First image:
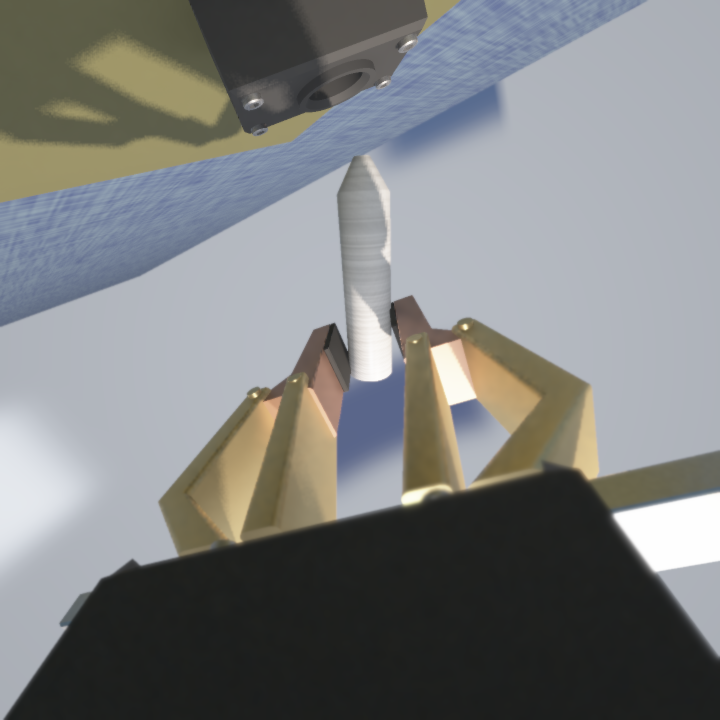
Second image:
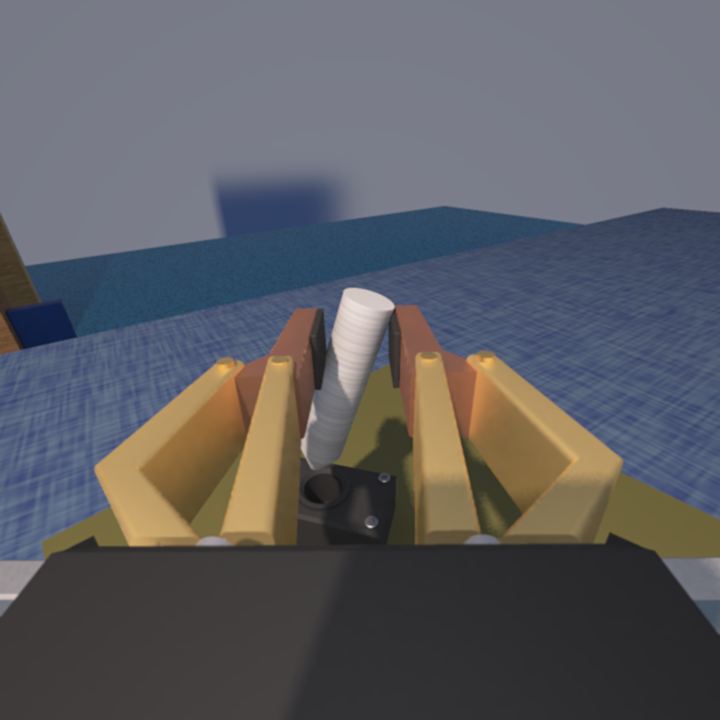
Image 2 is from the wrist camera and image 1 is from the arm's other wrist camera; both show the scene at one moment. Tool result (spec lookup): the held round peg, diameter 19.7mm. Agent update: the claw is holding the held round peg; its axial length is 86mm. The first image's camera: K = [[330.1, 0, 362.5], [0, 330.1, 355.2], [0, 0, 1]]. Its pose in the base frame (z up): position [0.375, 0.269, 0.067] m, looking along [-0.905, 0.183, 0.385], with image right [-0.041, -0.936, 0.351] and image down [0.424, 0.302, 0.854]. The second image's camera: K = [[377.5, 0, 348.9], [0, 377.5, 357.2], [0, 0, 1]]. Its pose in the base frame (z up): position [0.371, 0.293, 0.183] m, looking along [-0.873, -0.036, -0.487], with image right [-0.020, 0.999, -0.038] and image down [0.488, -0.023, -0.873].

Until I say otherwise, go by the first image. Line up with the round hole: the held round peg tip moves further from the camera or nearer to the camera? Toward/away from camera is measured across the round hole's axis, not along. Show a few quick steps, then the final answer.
The first image: tip at [361, 156], round hole at [337, 92]
The second image: tip at [315, 465], round hole at [322, 485]
Let g be the gap along the axis, d the offset away from the first image's camera, and s the offset to the right in the first image
s ≈ 1.1 mm
In the first image it looks 19.3 mm out along the axis: 0.97 g + 0.25 d = 19.3
In the second image it looks 9.2 mm out along the axis: 0.68 g + 0.73 d + 0.12 s = 9.2
Solving: g = 22.0 mm, d = -8.0 mm
Answer: further
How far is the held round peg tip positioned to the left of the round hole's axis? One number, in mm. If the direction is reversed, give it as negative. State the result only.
-1.1
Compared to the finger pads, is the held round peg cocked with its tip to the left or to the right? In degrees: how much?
right, 18 degrees
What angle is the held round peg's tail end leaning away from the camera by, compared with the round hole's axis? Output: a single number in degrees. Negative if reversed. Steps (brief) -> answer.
If it were straight, the held round peg would be seen about 83° from end-on
It's seen about 85° from end-on
Its tail end leans 85 - 83 = 2° further from the camera, so its tip points nearer to the camera
Answer: 2
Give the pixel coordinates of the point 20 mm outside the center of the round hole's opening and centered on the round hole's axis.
[357, 154]
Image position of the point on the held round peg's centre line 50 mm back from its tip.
[367, 294]
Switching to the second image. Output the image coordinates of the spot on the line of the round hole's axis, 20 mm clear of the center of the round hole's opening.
[319, 456]
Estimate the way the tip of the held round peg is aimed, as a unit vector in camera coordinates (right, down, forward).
[-0.27, 0.85, 0.46]
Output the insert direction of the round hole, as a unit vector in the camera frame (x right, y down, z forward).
[0.04, 0.87, 0.49]
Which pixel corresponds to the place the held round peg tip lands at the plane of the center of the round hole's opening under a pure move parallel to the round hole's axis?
[319, 497]
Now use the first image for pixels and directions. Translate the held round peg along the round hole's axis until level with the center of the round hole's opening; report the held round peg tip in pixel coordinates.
[338, 83]
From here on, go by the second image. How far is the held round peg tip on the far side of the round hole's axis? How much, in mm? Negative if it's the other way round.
-7.8
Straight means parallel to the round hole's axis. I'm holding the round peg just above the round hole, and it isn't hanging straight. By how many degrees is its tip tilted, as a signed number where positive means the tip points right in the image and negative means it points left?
-18°
